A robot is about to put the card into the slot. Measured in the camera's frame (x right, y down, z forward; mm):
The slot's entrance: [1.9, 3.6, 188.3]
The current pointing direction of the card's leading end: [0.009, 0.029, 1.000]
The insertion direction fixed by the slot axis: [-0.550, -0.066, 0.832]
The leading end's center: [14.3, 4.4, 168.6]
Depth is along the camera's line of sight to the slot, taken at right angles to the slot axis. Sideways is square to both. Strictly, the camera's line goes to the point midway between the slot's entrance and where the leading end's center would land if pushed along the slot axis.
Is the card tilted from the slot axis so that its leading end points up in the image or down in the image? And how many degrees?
down, 1°
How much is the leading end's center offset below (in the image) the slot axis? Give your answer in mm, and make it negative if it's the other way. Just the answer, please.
-0.6
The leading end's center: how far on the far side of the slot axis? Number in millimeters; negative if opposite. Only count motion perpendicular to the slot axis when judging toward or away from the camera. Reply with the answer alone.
-0.7
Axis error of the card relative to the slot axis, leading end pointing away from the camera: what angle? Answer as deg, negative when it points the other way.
34
